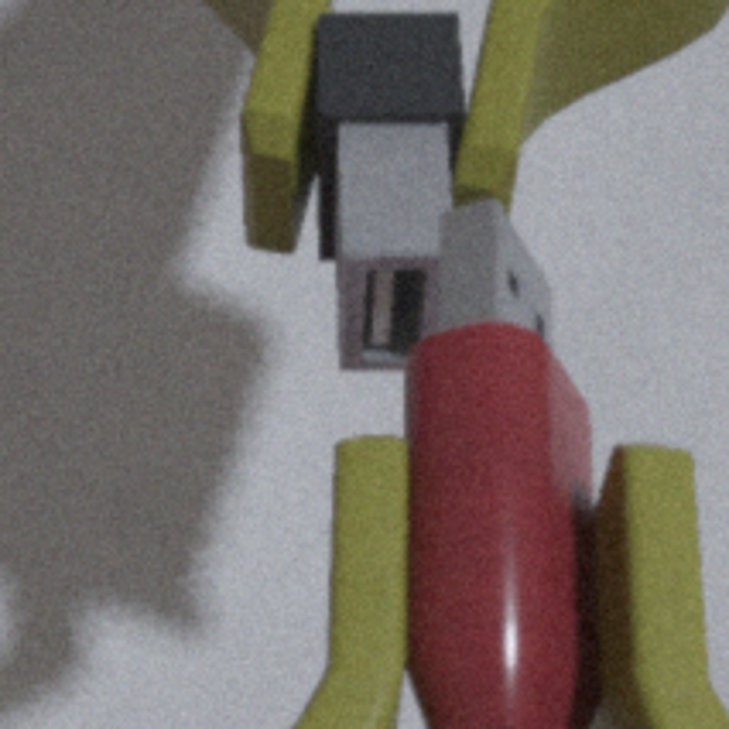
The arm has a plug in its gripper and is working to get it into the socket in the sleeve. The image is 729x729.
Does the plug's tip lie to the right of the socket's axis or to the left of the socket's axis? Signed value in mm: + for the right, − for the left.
8.3
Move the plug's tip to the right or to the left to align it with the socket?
Left
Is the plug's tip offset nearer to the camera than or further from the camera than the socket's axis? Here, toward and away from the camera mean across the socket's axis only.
Nearer
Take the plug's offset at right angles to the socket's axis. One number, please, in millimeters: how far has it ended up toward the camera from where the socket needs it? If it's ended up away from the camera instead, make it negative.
+10.2 mm
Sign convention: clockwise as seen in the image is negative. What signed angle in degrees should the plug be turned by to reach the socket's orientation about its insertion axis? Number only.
-27.1
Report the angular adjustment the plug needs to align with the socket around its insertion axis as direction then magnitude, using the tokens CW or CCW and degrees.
CW 27.1
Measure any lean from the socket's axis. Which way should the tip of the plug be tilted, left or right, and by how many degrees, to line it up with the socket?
Left, 3.0 degrees
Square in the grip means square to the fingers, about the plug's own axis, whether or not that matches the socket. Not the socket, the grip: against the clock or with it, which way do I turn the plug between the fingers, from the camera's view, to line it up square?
with
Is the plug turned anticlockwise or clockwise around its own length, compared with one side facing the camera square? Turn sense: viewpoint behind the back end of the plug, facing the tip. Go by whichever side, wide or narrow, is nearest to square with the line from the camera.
Anticlockwise
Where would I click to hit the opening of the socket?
x=393, y=316
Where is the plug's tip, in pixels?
x=497, y=250
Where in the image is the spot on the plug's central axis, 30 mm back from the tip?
x=502, y=608
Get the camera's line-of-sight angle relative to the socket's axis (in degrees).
53.8 degrees
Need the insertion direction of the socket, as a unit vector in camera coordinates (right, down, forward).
[-0.01, -0.89, 0.46]
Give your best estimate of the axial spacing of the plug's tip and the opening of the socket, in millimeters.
2.2 mm
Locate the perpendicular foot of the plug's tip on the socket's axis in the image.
x=394, y=338
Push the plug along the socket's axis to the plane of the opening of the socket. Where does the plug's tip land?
x=495, y=227
